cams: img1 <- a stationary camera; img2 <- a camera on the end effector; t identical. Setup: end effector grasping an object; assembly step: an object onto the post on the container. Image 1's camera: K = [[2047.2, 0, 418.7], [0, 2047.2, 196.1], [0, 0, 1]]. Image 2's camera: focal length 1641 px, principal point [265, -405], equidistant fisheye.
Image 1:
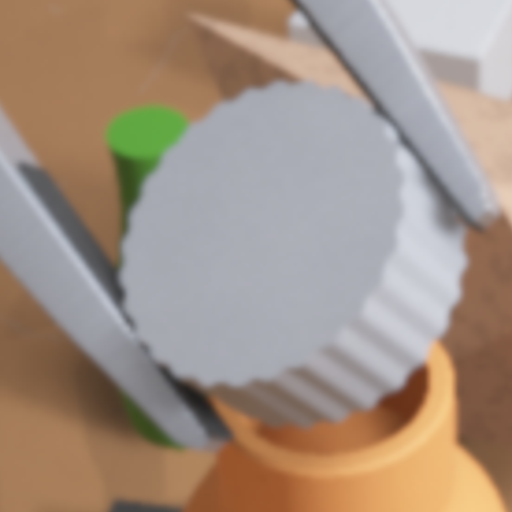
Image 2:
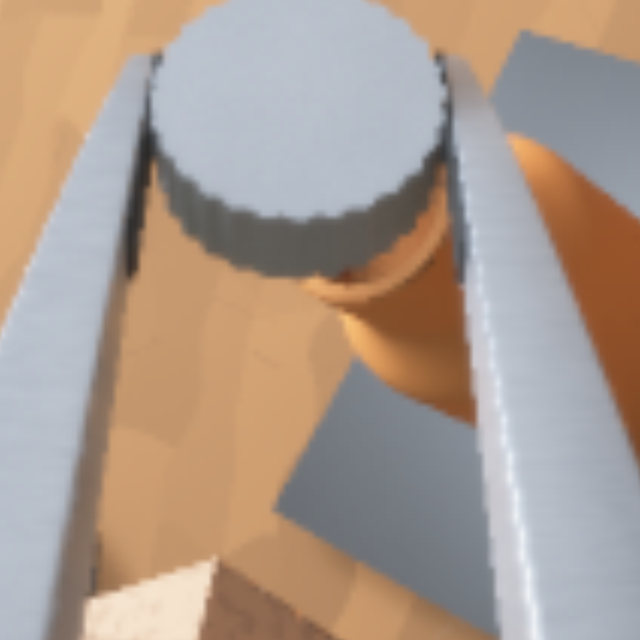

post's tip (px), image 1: [330, 381]
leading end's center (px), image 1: [323, 277]
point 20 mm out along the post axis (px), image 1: [320, 237]
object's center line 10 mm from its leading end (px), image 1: [272, 239]
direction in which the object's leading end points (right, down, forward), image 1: [0.46, 0.40, 0.79]
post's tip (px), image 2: [364, 202]
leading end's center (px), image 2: [297, 160]
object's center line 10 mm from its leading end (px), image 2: [297, 109]
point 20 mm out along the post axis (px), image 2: [271, 142]
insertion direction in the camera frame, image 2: [0.56, 0.59, 0.58]
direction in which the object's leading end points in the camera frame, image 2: [0.01, 0.81, 0.59]
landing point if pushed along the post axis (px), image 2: [364, 203]
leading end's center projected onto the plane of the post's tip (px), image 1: [330, 381]
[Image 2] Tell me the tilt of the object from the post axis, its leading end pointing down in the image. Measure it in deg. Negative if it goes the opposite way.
28.0
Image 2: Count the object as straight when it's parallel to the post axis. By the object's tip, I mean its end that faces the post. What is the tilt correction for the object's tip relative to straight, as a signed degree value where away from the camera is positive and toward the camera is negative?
-20.6°
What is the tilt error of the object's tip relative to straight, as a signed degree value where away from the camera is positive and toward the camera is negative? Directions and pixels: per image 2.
+20.6°
